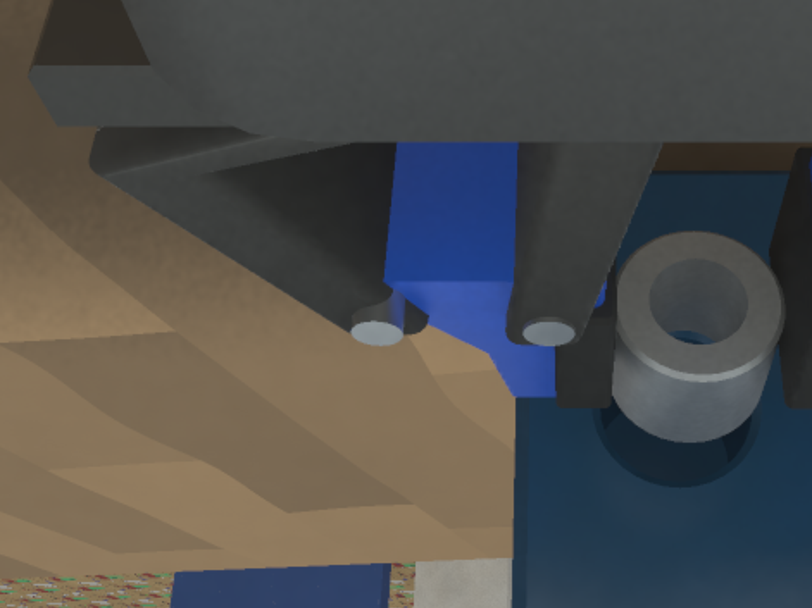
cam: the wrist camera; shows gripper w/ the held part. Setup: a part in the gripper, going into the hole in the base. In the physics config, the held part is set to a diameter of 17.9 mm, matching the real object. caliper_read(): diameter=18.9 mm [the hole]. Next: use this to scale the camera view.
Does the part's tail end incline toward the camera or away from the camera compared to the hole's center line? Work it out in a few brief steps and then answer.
If it were straight, the part would be seen about 21° from end-on
It's seen about 27° from end-on
Its tail end leans 27 - 21 = 6° away from the camera, so its leading end points toward the camera
So: Away
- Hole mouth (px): (676, 404)
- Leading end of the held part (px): (685, 369)
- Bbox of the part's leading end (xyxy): [607, 302, 763, 441]
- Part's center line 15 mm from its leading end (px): (697, 304)
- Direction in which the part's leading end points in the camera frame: [0.00, 0.52, 0.85]

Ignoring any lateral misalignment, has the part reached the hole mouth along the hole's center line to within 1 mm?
No
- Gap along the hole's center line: 12.4 mm
